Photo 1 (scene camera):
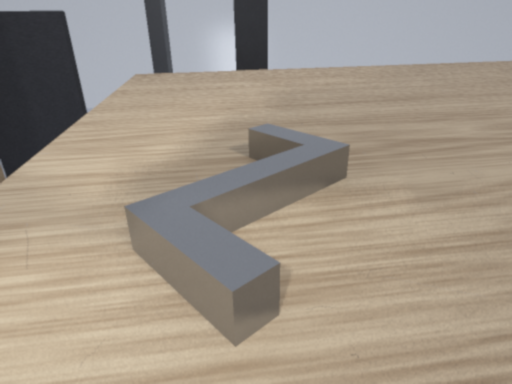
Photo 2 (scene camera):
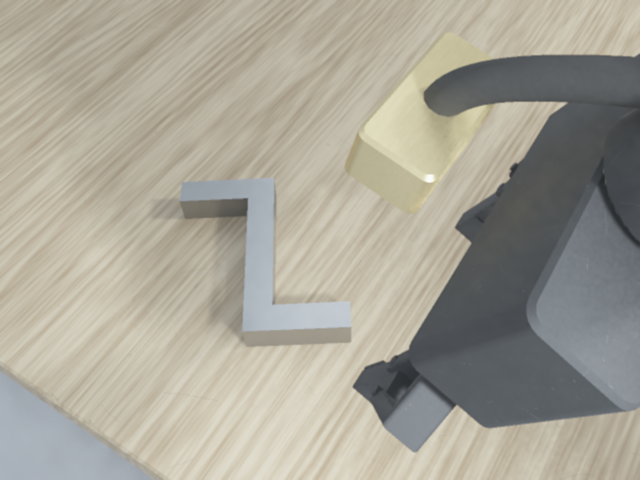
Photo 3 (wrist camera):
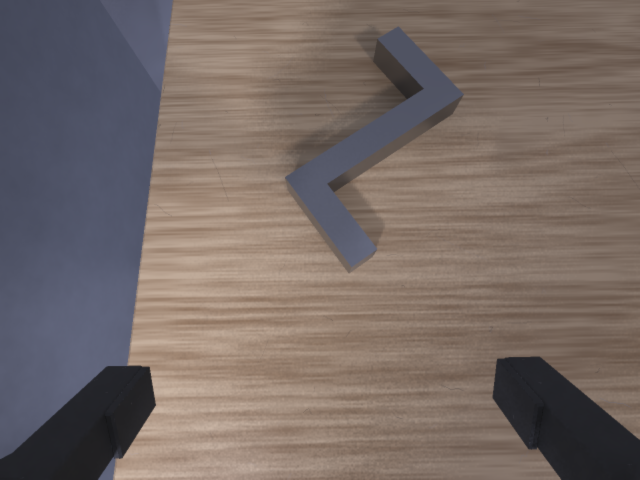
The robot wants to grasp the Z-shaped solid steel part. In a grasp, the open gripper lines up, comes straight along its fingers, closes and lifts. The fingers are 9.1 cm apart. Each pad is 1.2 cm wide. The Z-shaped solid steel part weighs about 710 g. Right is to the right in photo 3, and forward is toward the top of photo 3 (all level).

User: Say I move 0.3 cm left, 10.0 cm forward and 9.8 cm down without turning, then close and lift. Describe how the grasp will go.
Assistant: It slips out of the fingers as they lift.

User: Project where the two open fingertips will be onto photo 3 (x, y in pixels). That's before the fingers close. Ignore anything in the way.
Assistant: [243, 188] and [392, 185]

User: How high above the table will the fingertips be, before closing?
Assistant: 2.1 cm

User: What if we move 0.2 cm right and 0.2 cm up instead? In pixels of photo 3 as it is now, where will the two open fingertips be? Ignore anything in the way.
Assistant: [158, 386] and [506, 378]

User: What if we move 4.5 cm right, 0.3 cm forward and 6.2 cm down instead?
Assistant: [322, 359] and [529, 354]

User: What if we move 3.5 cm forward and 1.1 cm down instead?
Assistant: [182, 265] and [463, 259]

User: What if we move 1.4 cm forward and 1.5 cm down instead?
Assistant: [181, 331] and [465, 324]
